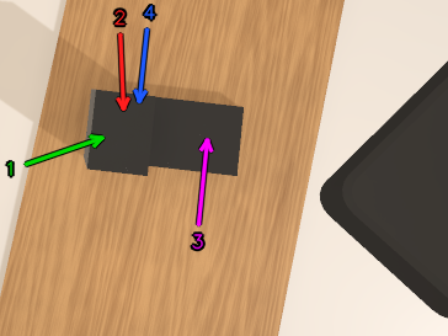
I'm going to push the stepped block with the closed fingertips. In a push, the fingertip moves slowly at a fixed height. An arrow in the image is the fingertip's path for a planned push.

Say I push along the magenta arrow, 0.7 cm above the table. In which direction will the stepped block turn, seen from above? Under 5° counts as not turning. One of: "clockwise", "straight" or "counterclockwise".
counterclockwise
